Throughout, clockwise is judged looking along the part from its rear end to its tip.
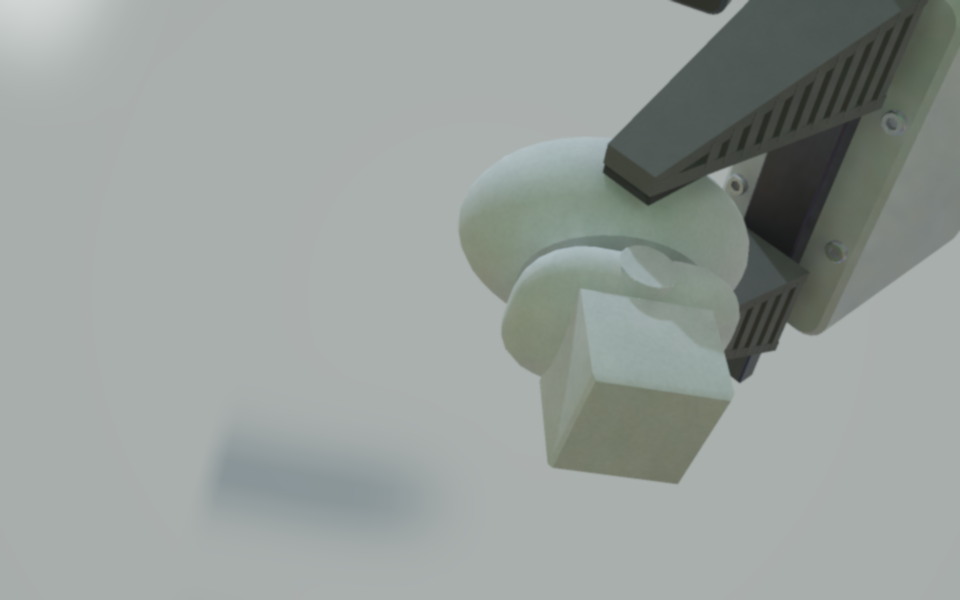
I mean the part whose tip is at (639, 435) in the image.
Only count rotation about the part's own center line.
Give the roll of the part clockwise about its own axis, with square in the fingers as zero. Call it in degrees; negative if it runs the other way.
-8.3
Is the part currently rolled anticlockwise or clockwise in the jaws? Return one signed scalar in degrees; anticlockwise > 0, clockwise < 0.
8.3
